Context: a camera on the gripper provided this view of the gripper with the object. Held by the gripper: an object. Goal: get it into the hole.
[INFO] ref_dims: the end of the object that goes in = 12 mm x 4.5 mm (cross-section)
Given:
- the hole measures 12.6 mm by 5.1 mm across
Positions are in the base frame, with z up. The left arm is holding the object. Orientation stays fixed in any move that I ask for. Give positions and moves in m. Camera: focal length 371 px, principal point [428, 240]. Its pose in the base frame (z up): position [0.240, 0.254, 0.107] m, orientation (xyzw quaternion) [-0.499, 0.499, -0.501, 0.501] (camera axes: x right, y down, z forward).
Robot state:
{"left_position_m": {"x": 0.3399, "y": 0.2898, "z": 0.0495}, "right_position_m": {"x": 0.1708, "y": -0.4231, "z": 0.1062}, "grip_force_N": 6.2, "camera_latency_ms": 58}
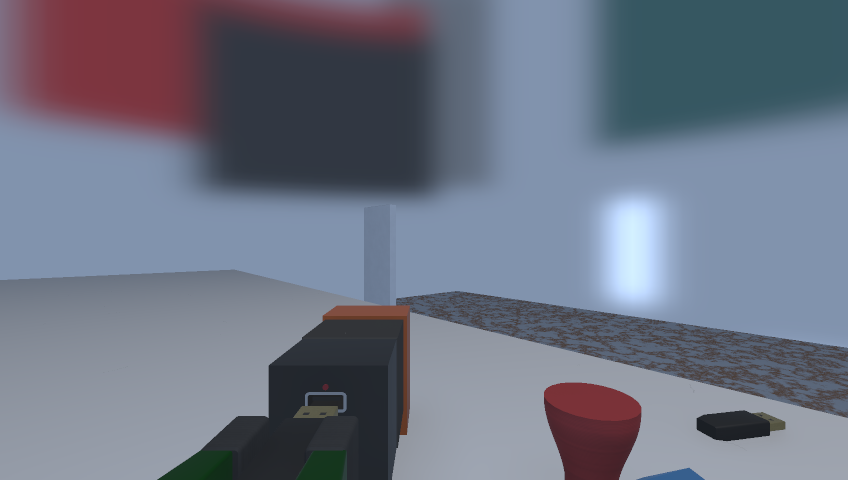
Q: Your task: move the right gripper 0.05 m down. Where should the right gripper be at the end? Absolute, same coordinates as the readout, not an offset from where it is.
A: {"x": 0.1708, "y": -0.4231, "z": 0.0562}
